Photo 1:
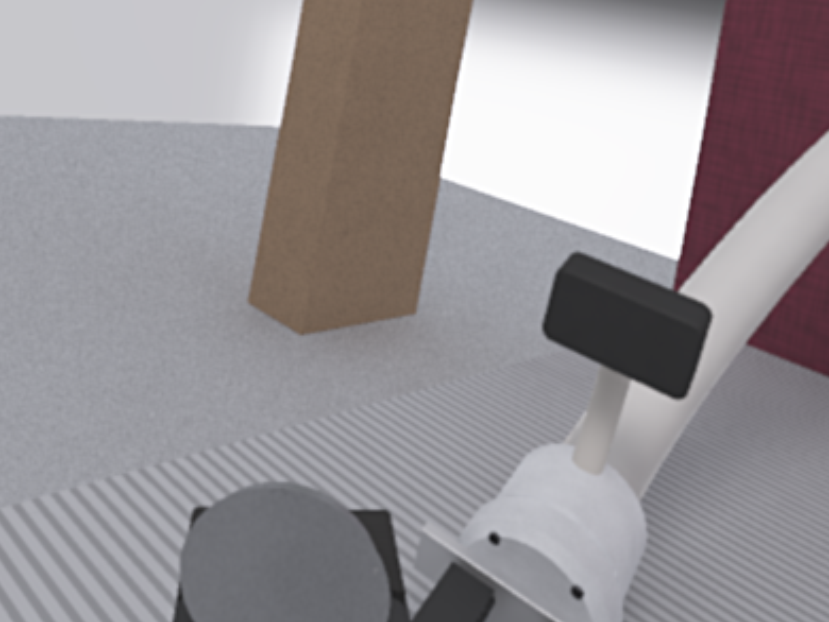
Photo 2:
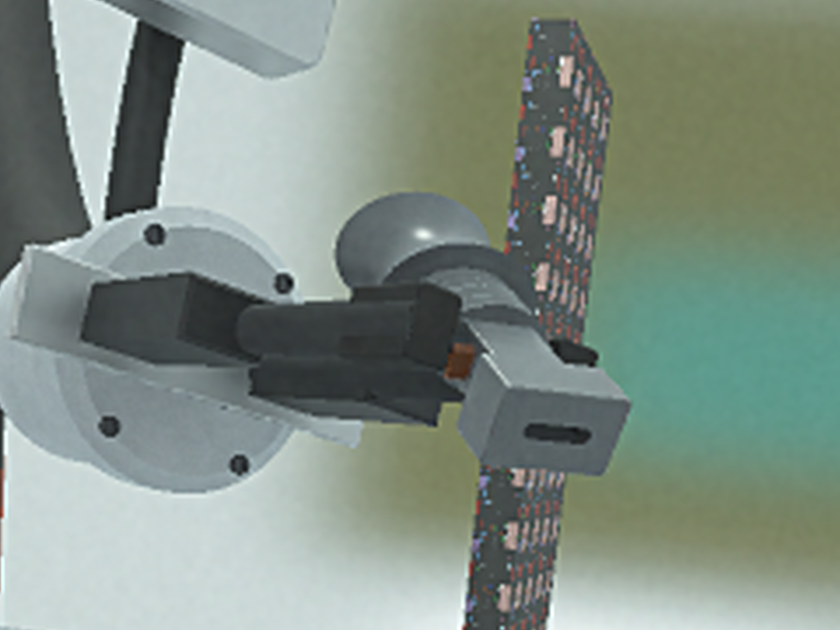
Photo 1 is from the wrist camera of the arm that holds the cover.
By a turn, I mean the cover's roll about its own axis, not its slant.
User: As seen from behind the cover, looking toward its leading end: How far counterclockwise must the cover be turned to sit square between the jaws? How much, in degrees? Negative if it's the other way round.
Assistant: 13
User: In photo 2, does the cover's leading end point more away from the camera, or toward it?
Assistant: toward
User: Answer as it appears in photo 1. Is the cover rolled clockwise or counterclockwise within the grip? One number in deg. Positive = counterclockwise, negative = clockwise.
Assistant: -13
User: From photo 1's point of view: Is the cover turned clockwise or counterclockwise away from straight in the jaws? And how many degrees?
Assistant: 13 degrees clockwise
